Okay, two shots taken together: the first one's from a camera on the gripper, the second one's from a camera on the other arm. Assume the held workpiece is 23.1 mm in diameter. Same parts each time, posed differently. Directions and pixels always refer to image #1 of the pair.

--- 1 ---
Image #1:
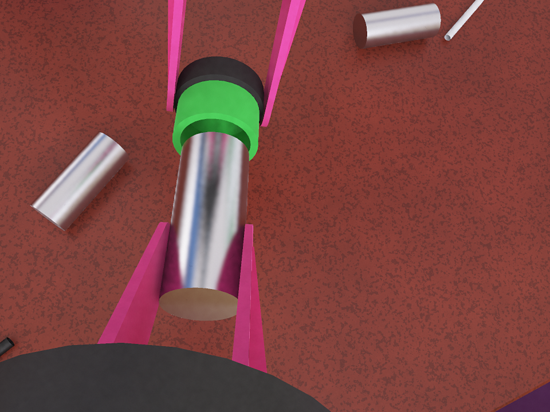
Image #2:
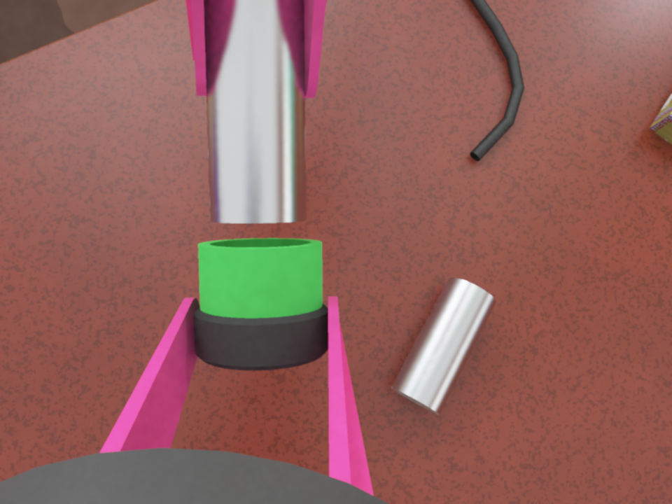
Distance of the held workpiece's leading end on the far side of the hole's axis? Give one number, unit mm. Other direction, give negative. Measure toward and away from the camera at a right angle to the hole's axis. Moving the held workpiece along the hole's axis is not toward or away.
-0.2

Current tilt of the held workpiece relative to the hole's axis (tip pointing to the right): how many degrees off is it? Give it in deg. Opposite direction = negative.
0

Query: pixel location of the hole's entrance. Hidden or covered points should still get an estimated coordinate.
(215, 143)

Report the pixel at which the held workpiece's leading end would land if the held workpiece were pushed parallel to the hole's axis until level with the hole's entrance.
(216, 143)

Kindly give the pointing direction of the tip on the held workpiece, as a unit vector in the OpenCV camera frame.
[0.01, -0.82, 0.57]

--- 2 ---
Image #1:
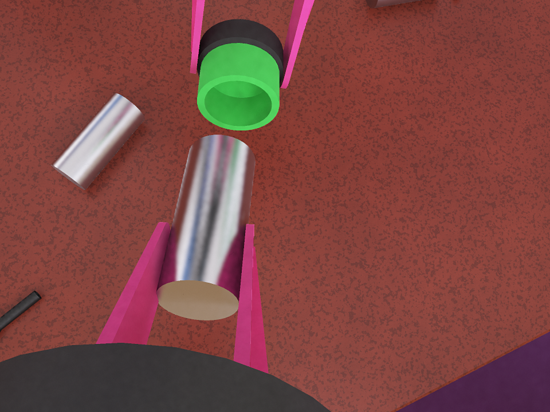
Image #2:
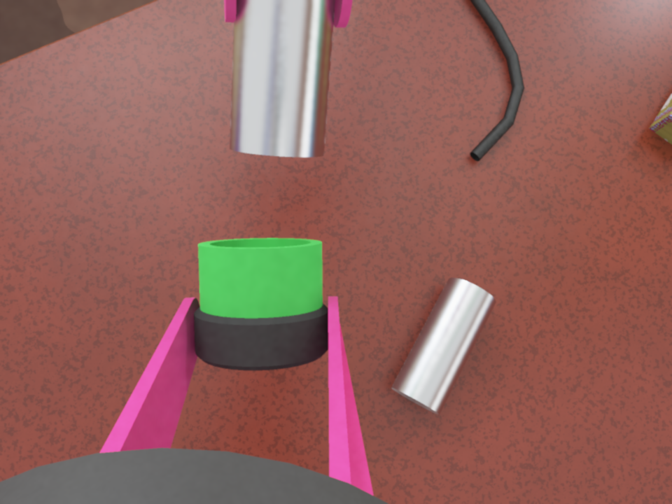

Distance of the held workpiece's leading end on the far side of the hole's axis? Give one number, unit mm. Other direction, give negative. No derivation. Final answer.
3.5

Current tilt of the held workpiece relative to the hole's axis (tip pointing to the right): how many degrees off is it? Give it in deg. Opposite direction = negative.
4

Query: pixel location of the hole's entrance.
(238, 104)

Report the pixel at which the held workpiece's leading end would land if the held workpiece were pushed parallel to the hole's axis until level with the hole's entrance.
(225, 110)

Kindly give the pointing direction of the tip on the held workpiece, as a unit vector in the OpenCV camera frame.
[0.06, -0.78, 0.63]

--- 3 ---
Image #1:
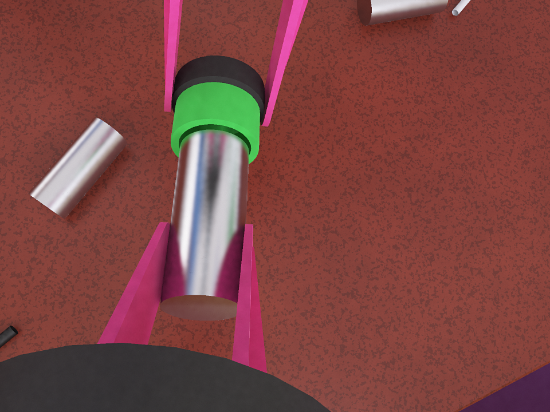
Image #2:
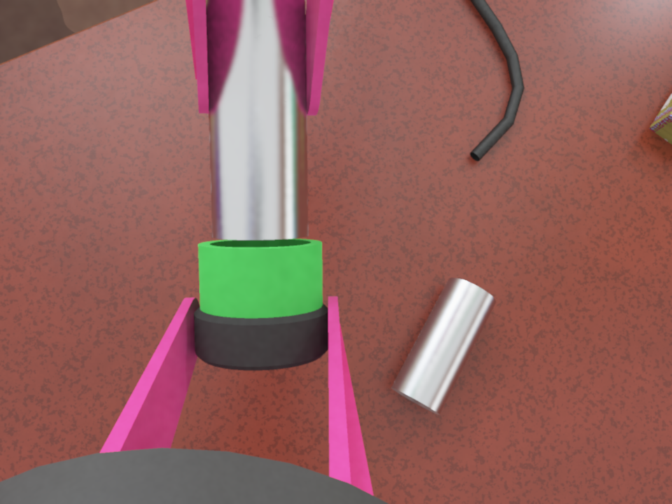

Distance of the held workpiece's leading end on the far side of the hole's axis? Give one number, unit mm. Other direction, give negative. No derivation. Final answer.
0.0

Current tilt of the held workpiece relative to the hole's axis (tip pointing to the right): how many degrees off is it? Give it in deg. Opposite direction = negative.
0

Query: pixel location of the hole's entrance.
(215, 147)

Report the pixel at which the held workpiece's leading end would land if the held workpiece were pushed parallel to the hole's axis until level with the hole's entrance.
(215, 147)

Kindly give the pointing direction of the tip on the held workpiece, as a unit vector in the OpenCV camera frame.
[0.01, -0.87, 0.50]

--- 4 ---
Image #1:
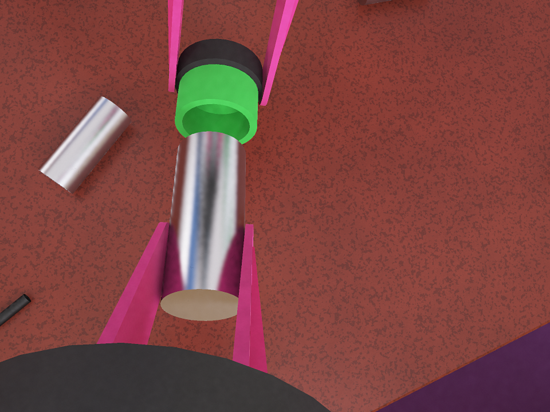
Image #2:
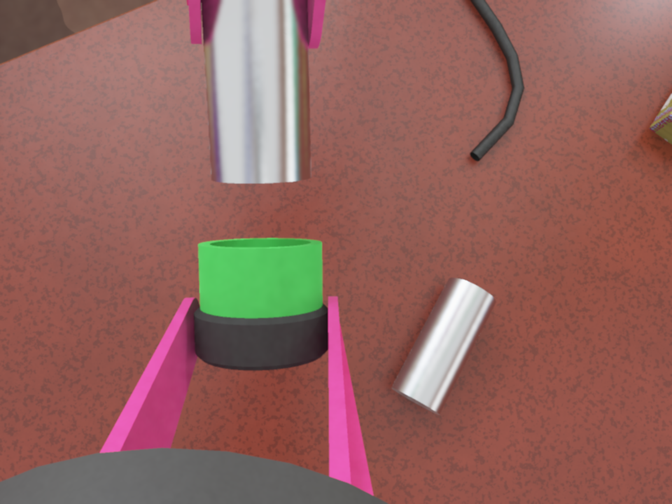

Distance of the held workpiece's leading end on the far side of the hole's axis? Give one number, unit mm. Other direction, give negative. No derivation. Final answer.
-4.6

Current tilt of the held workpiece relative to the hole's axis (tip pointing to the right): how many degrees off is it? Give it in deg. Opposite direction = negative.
-1

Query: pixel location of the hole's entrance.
(216, 125)

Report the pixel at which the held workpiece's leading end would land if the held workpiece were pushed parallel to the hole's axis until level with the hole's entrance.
(214, 117)

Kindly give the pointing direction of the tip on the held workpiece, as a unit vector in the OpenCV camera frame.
[-0.02, -0.83, 0.55]

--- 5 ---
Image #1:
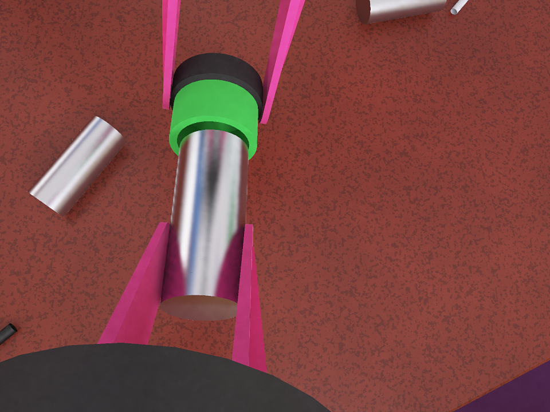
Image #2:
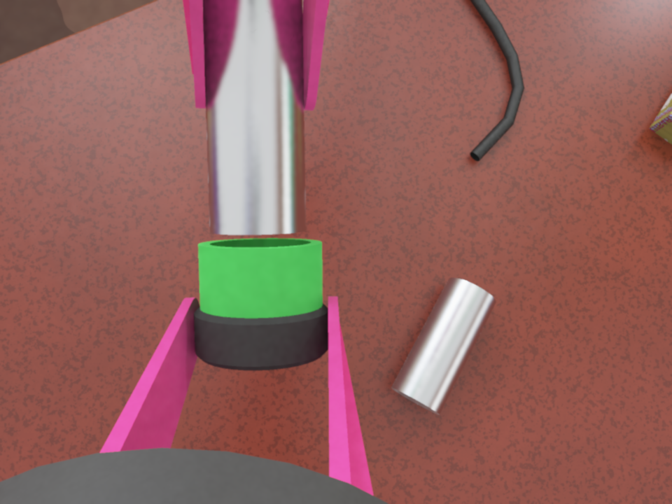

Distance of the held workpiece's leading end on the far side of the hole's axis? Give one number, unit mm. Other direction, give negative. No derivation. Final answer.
-0.1

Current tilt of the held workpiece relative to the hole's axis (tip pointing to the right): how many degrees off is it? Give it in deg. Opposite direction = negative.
0

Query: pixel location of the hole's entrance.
(213, 144)

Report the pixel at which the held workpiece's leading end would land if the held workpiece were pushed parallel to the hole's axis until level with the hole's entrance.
(214, 144)

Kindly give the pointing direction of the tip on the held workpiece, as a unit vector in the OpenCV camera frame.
[0.00, -0.87, 0.49]
